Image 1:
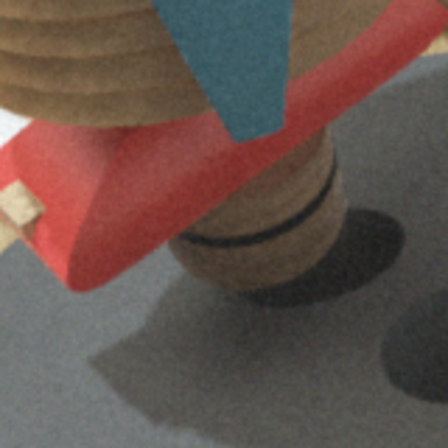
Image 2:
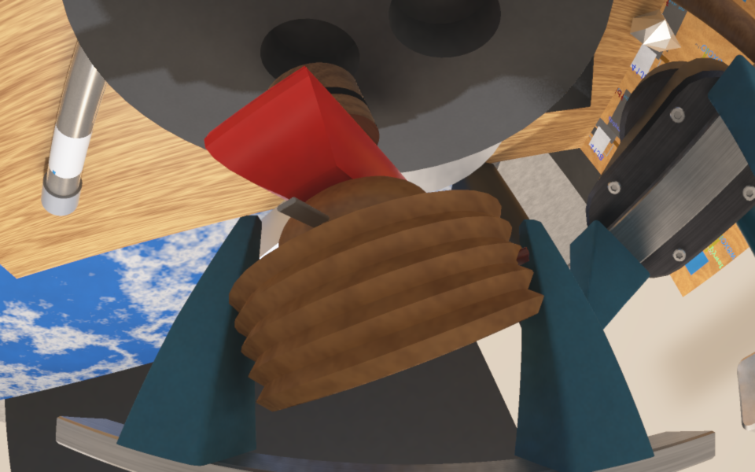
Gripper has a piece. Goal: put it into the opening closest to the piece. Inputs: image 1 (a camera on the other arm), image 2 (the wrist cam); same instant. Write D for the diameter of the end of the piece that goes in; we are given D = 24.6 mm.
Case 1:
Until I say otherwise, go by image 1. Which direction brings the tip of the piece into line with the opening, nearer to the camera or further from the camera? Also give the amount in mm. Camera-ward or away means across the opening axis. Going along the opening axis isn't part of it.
0 mm
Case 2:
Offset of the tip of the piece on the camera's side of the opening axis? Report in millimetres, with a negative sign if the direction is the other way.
0
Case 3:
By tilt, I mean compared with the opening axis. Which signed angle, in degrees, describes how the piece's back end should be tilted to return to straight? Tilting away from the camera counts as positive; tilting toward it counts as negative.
+21°
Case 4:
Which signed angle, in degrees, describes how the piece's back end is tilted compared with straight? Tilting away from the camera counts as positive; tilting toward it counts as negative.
-21°
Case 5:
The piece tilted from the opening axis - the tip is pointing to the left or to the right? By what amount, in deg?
left, 1°
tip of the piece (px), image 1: (257,220)
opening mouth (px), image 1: (317,255)
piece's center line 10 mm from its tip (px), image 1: (241,170)
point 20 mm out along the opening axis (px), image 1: (278,127)
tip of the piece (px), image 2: (309,98)
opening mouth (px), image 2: (309,57)
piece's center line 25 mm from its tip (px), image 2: (337,179)
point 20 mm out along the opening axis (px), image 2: (297,119)
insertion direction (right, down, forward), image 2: [0.03, -0.93, 0.37]
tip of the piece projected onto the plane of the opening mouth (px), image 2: (313,75)
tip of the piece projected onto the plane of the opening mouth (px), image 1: (274,271)
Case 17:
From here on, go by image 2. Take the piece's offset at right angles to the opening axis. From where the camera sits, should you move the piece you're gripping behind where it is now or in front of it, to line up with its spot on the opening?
In front
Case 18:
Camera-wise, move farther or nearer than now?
Nearer
